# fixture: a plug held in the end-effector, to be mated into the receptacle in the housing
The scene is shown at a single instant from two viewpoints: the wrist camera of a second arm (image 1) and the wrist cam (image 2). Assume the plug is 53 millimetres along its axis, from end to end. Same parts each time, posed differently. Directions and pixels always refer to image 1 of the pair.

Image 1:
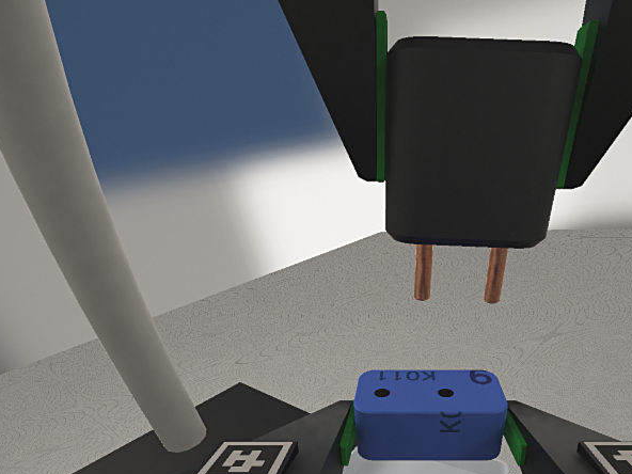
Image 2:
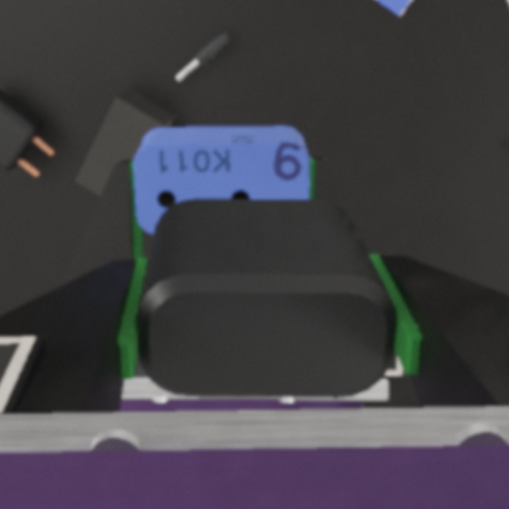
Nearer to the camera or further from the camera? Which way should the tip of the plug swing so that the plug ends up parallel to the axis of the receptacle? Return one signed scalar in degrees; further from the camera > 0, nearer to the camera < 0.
0
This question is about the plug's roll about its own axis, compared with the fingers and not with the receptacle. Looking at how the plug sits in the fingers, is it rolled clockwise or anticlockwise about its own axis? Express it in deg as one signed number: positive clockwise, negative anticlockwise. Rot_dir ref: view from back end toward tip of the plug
+2
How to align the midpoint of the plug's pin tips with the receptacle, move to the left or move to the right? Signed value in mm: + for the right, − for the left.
-11
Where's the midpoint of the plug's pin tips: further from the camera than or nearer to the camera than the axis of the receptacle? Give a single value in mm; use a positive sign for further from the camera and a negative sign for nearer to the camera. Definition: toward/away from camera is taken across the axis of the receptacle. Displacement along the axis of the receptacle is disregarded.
+6
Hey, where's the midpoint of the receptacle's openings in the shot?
(413, 392)

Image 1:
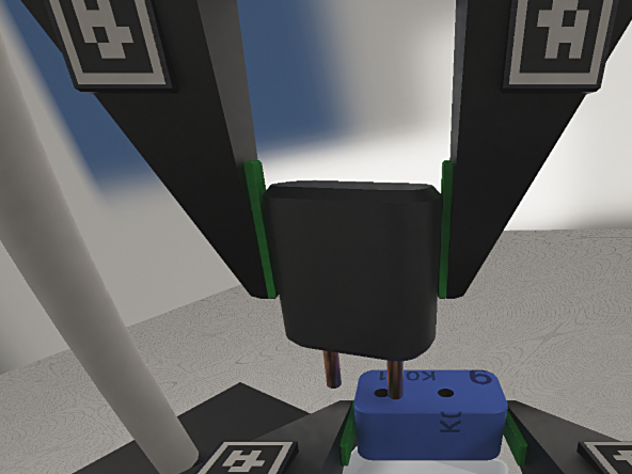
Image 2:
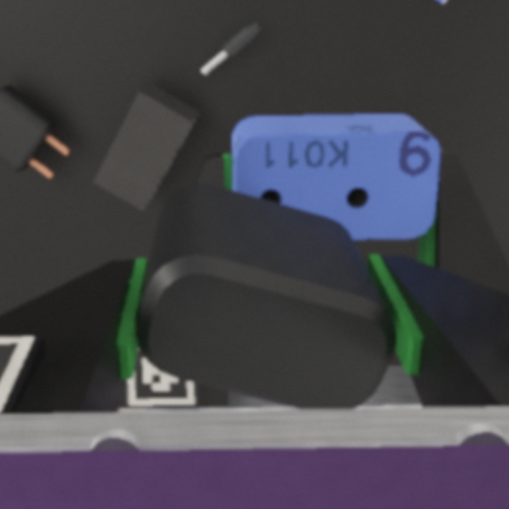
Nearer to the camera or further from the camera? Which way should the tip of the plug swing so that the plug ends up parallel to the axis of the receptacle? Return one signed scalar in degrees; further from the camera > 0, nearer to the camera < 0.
0
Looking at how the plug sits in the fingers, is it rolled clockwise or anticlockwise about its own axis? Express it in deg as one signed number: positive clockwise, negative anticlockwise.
+18
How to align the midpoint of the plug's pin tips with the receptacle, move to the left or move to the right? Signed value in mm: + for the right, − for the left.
+15
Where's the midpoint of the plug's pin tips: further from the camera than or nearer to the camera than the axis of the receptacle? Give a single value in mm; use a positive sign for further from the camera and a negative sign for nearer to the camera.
-2
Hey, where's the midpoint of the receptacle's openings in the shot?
(413, 392)

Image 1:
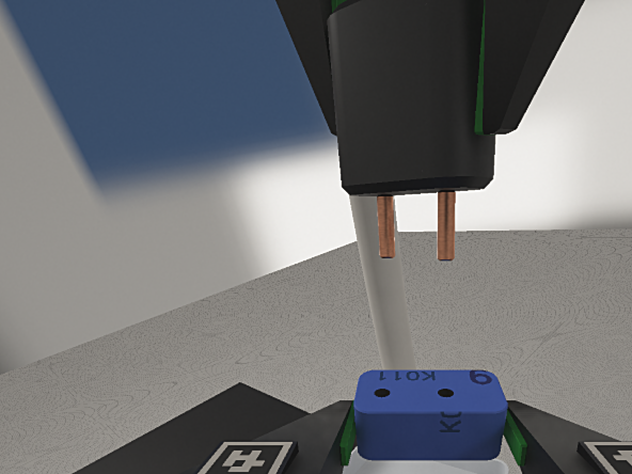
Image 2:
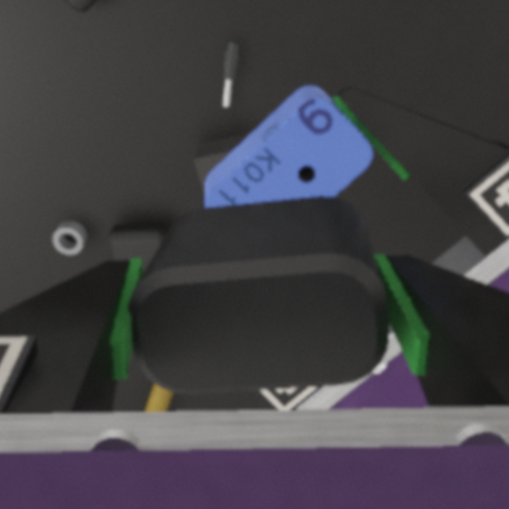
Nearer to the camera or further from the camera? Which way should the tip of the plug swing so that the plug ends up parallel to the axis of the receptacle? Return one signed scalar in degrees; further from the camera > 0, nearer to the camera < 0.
+8
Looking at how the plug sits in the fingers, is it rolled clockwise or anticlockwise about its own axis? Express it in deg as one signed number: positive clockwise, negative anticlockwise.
-7
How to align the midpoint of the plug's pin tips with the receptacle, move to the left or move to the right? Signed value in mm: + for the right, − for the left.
0
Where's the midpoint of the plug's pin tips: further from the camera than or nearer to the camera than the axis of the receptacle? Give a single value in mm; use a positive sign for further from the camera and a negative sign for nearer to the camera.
+8
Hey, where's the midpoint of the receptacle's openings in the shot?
(413, 392)

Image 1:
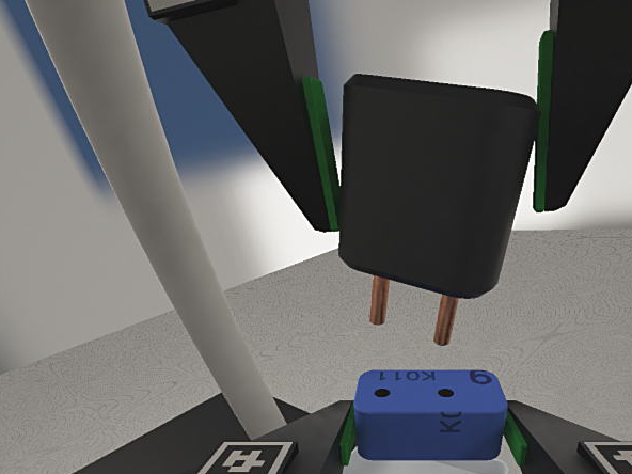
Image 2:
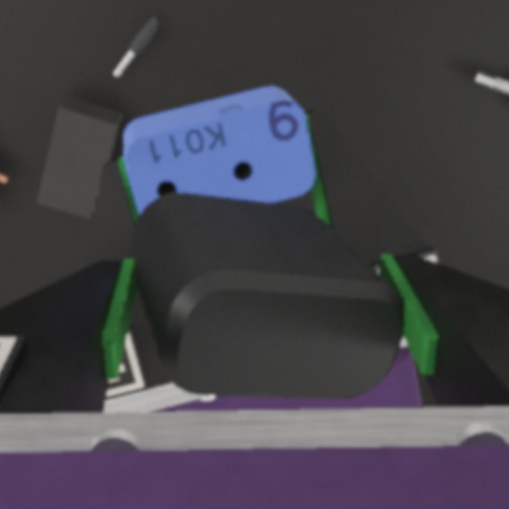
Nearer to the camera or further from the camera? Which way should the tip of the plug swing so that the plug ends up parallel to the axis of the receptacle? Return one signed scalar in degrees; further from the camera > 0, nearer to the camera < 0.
-2
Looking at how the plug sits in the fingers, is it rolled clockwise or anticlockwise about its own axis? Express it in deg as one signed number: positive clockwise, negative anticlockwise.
+13
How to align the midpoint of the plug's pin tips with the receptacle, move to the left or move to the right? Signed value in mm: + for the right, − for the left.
+2
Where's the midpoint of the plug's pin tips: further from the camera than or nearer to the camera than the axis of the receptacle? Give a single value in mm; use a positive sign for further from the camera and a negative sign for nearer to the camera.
-1
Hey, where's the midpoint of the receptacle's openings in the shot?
(413, 392)
